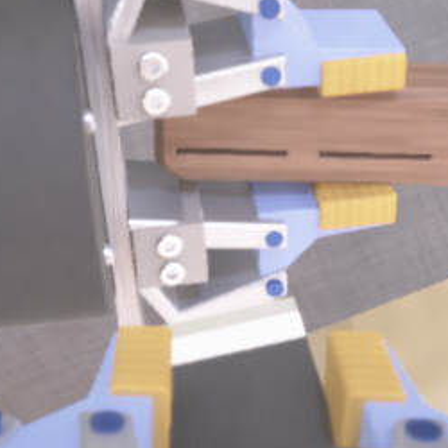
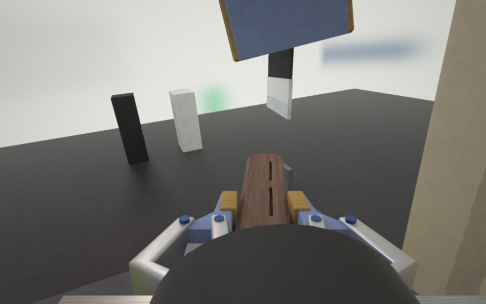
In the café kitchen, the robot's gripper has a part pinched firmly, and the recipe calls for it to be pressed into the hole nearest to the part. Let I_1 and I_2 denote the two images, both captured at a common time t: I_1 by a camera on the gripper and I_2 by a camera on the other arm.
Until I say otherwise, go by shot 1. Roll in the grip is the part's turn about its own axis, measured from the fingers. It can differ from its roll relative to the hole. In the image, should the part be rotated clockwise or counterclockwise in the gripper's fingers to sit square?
clockwise
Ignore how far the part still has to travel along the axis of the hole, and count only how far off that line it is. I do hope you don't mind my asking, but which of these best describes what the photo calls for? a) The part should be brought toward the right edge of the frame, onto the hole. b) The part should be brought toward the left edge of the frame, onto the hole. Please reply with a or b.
a
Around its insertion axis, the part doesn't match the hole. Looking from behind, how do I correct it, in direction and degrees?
Clockwise by 13°
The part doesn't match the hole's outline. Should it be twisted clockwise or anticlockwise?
clockwise
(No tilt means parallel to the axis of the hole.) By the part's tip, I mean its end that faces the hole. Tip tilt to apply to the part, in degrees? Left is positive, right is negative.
-7°
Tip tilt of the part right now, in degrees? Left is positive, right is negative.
+7°
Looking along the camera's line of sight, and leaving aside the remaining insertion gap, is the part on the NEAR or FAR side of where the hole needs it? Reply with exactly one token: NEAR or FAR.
NEAR
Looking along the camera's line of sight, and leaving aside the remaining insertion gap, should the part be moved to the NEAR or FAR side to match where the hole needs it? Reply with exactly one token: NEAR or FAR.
FAR
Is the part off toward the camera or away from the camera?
toward the camera
